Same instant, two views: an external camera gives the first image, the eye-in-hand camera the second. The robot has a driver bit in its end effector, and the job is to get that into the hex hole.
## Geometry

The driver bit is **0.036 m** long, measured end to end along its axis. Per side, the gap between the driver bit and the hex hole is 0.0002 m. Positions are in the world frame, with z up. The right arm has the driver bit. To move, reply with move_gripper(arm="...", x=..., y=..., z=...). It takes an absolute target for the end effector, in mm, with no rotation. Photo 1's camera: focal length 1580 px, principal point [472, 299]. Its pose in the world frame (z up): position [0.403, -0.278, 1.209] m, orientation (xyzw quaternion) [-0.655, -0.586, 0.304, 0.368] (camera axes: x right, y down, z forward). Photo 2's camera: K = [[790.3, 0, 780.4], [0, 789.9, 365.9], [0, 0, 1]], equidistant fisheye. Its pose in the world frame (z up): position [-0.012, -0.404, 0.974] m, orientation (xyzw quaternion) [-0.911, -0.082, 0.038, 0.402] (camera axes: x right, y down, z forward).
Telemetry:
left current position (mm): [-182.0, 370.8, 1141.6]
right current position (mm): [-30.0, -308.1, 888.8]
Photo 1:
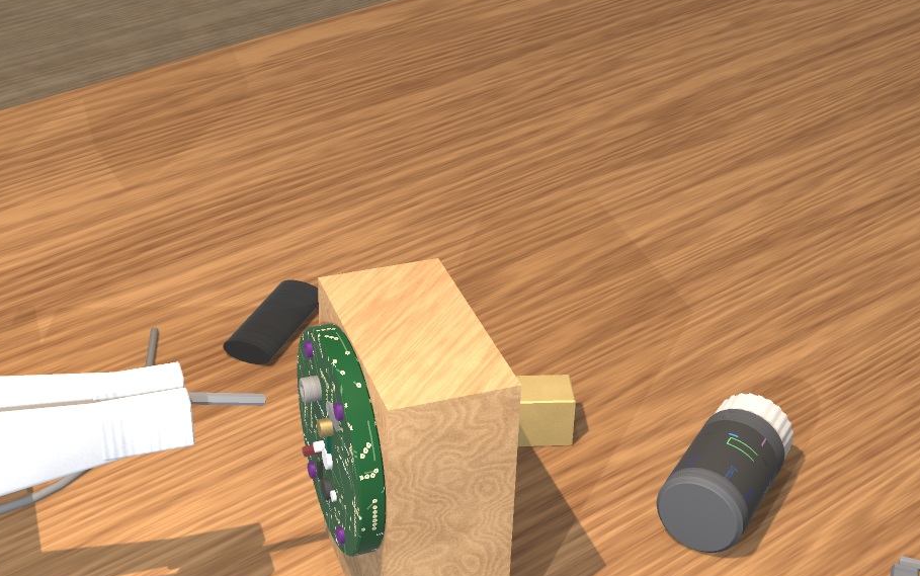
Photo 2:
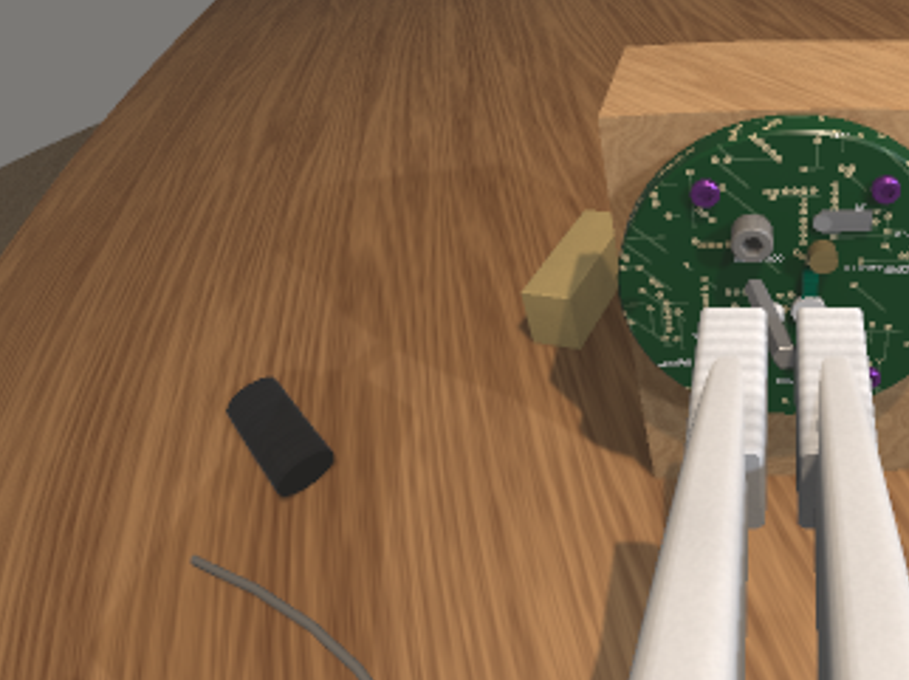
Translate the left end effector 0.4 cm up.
move_gripper(arm="left", x=-182.0, y=370.8, z=1145.6)
